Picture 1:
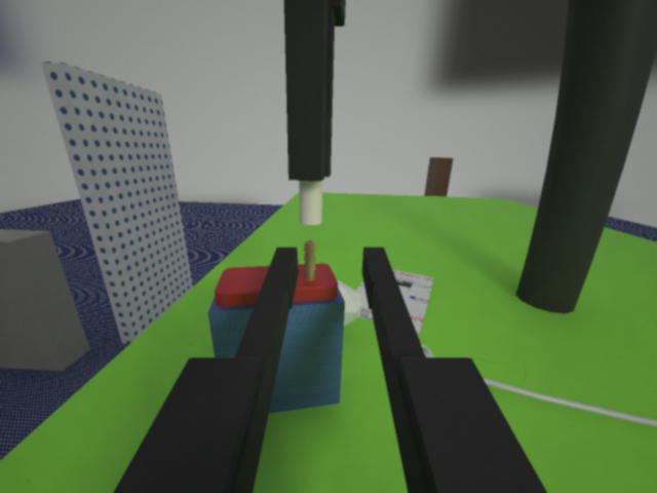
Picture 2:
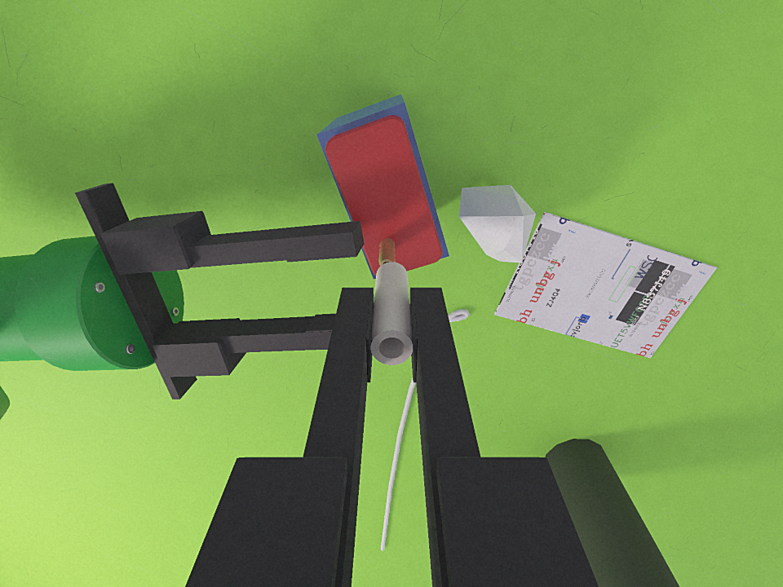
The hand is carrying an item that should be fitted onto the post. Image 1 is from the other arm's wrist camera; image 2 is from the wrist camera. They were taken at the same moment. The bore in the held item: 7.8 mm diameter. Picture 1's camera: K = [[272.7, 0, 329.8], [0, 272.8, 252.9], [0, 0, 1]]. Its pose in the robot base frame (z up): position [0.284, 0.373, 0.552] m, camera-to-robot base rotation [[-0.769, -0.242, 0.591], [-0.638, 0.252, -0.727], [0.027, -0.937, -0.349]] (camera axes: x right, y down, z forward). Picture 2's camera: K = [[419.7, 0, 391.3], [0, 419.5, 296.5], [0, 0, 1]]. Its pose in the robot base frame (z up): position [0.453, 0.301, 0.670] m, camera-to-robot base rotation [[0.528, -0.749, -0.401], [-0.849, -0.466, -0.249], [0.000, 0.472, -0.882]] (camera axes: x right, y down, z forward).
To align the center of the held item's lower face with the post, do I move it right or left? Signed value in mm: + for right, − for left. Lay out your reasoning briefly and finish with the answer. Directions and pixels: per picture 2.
Leading end at (391, 276), post at (386, 265)
Gap along the axis ≈ 10.6 mm
Pushed straight on, it lands at (391, 265)
Its miss has a component of 5.0 px right
Scale that way ≈ 2.31 px/mm
Offset = 5.0 / 2.31 = 2.2 mm
=> -2.2

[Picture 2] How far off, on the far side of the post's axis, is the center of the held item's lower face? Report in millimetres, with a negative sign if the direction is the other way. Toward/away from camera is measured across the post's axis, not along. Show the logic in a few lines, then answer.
Picture 2: leading end at (391, 276), post at (386, 265)
Picture 1: leading end at (310, 222), post at (309, 241)
Let g be the gap along the axis, d the offset away from picture 2's camera, and s the offset to the right in picture 2
s ≈ 2.2 mm
In picture 2 it looks 4.3 mm out along the axis: 0.4 g + 0.91 d - 0.01 s = 4.3
In picture 1 it looks 10.7 mm out along the axis: 0.95 g - 0.07 d + 0.3 s = 10.7
Solving: g = 10.6 mm, d = 0.1 mm
=> 0.1
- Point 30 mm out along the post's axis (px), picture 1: (309, 188)
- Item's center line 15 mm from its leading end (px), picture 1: (310, 196)
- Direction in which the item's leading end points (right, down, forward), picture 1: [-0.03, 0.94, 0.35]
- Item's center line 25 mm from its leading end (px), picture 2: (391, 305)
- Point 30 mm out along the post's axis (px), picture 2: (386, 298)
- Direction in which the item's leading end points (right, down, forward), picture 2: [0.00, -0.47, 0.88]
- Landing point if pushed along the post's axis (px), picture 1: (310, 240)

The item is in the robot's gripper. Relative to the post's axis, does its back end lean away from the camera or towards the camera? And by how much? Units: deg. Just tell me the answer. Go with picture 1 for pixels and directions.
0°
